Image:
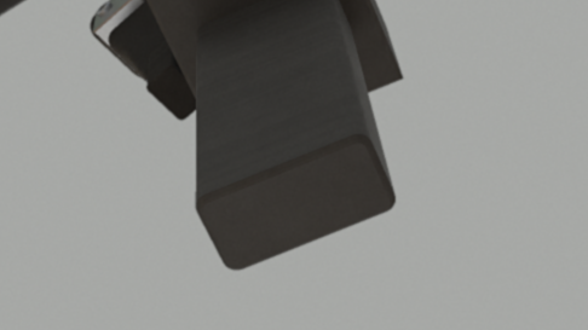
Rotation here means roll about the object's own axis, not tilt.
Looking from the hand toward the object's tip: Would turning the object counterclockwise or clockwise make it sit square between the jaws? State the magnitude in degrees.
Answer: clockwise, 19 degrees

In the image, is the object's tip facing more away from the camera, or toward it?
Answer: toward
